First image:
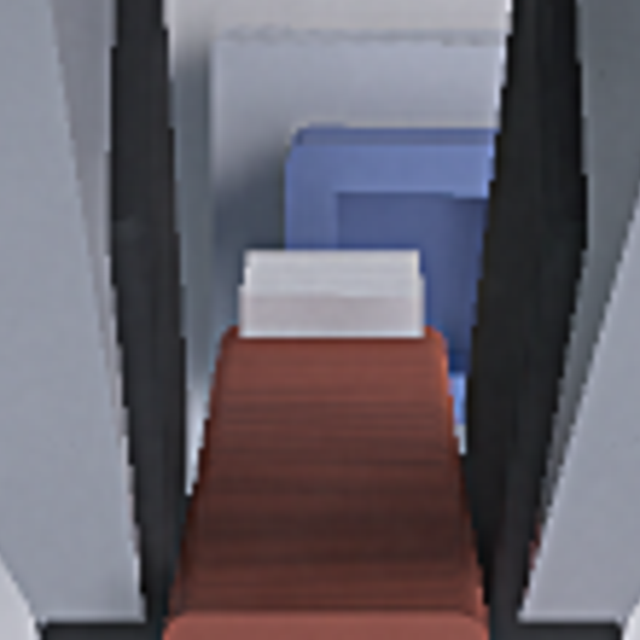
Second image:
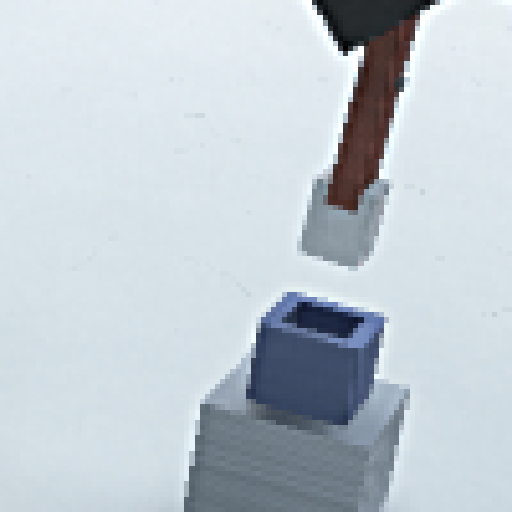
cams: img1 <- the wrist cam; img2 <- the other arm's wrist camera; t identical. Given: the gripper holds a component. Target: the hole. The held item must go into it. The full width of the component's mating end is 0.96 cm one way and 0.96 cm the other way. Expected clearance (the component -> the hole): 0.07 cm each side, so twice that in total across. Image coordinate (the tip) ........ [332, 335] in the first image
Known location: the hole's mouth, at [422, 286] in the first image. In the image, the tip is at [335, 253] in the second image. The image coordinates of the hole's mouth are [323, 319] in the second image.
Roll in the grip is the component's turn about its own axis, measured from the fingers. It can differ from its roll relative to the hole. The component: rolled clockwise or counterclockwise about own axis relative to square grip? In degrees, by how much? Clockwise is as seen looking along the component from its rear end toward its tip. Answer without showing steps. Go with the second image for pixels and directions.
0 degrees

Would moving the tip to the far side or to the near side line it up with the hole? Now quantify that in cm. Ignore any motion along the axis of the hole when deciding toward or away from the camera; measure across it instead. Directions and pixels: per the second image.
far side, 0.56 cm

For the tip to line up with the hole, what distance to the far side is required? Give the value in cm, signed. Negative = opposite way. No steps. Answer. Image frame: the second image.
0.56

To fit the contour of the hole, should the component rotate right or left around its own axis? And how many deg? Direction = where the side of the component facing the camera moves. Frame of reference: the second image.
0 degrees

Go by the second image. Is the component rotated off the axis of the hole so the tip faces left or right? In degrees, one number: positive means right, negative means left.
-3

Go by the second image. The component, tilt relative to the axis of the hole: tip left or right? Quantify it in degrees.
left, 3 degrees
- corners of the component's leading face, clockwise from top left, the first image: [252, 255], [412, 256], [409, 413], [253, 412]
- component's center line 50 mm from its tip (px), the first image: [327, 601]
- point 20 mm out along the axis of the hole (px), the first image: [431, 337]
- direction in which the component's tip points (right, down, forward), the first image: [0.02, -0.39, 0.92]
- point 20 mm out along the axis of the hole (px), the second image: [346, 200]
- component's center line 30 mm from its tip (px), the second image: [383, 67]
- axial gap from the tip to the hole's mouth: 1.32 cm
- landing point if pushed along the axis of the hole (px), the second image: [320, 332]
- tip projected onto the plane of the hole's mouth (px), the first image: [333, 302]
